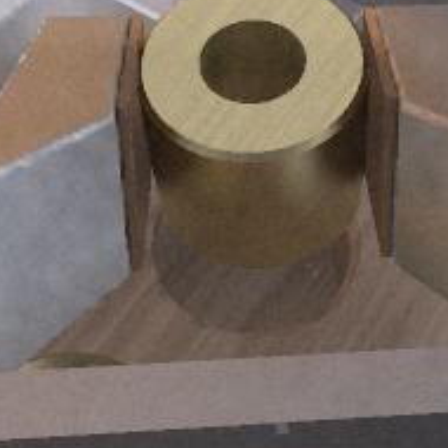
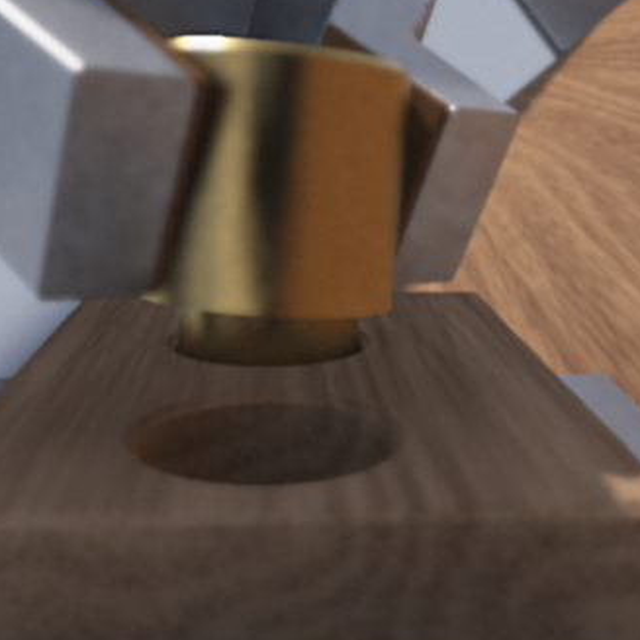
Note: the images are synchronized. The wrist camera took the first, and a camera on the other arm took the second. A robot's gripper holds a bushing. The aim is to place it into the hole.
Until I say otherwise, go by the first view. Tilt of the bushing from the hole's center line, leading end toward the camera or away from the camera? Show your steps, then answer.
Leading end at [261, 176]
10 mm back along its center line: [255, 103]
If it were straight, that would be at [269, 99]
The difference has a component of 4.1 px toward the camera
At about 10.34 px/mm, that's 4.1 / 10.34 = 0.4 mm
Its tail end leans asin(0.4 / 10) = 2° that way, so its leading end points away from the camera
Answer: away

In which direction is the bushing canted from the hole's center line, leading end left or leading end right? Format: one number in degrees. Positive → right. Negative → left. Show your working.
Leading end at [261, 176]
10 mm back along its center line: [255, 103]
If it were straight, that would be at [269, 99]
The difference has a component of 13.4 px left
At about 13.2 px/mm, that's 13.4 / 13.2 = 1.0 mm
Its tail end leans asin(1.0 / 10) = 6° that way, so its leading end points right
Answer: 6

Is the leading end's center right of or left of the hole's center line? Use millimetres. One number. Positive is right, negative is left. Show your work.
Leading end at [261, 176], hole at [252, 237]
Gap along the axis ≈ 9.5 mm
Pushed straight in, it lands at [254, 238]
Its miss has a component of 1.7 px right
Scale that way ≈ 11.38 px/mm
Offset = 1.7 / 11.38 = 0.1 mm
Answer: 0.1
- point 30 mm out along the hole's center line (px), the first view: [278, 4]
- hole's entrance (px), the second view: [266, 431]
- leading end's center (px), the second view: [262, 297]
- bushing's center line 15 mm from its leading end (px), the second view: [277, 61]
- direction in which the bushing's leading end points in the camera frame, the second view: [-0.08, 0.98, 0.20]
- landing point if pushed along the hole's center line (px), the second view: [264, 431]

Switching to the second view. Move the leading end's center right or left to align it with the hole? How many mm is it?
right, 0.2 mm

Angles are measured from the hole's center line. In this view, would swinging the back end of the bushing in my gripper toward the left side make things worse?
No

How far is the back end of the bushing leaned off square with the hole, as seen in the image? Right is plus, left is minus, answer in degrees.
4°
